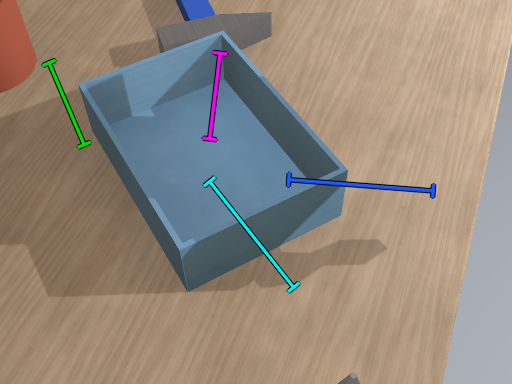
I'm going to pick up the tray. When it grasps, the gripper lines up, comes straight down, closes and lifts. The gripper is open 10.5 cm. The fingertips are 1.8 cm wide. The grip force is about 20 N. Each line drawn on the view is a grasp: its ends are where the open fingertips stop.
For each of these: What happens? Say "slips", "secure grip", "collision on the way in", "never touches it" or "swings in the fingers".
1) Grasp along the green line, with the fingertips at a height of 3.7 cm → never touches it
